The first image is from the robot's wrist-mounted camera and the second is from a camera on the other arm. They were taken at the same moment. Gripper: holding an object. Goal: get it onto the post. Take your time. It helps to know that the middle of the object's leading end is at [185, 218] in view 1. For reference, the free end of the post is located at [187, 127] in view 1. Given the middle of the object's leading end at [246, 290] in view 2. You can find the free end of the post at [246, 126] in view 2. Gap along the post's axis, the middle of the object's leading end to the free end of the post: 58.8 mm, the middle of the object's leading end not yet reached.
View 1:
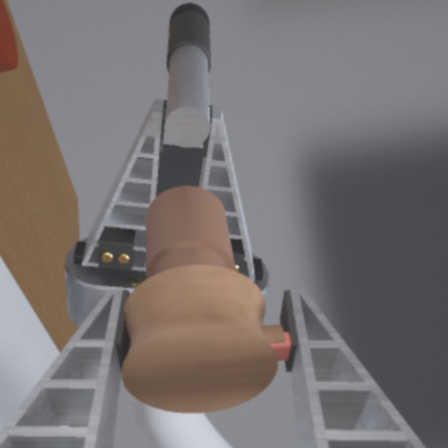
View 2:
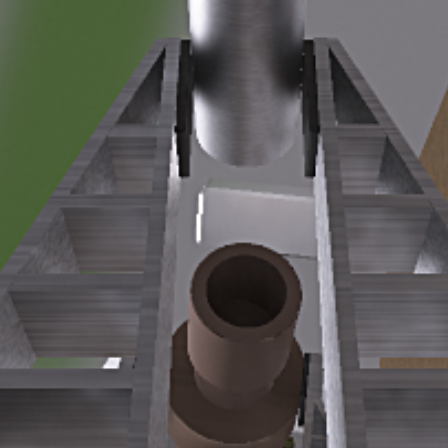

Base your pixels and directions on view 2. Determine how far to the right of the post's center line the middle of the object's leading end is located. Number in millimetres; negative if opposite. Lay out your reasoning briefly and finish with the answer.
Leading end at [246, 290], post at [246, 126]
Gap along the axis ≈ 58.8 mm
Pushed straight on, it lands at [248, 118]
Its miss has a component of 1.6 px to the right
Scale that way ≈ 5.71 px/mm
Offset = 1.6 / 5.71 = 0.3 mm
Final answer: 0.3
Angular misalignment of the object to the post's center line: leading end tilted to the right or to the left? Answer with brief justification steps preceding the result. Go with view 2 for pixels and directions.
Leading end at [246, 290]
50 mm back along its center line: [232, 385]
If it were straight, that would be at [245, 387]
The difference has a component of 13.4 px to the left
At about 3.78 px/mm, that's 13.4 / 3.78 = 3.5 mm
Its back end leans asin(3.5 / 50) = 4° that way, so its leading end points to the right
Final answer: right
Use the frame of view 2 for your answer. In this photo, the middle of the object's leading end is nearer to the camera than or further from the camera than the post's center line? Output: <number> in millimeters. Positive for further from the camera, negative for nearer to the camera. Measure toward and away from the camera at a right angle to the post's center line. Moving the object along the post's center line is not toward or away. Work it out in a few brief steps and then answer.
Leading end at [246, 290], post at [246, 126]
Gap along the axis ≈ 58.8 mm
Pushed straight on, it lands at [248, 118]
Its miss has a component of 8.4 px further from the camera
Scale that way ≈ 4.35 px/mm
Offset = 8.4 / 4.35 = 1.9 mm
Final answer: 1.9
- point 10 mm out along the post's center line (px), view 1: [187, 141]
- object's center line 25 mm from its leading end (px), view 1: [190, 274]
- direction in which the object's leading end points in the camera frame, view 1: [-0.06, -0.74, 0.67]
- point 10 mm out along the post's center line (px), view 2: [246, 162]
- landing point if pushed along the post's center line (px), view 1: [187, 123]
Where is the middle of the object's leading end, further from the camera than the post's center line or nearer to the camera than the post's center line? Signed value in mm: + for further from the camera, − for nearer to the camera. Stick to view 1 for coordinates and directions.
-2.0
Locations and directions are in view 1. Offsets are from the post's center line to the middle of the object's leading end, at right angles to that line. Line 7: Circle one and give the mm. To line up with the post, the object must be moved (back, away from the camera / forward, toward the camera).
Back, away from the camera, 2.0 mm
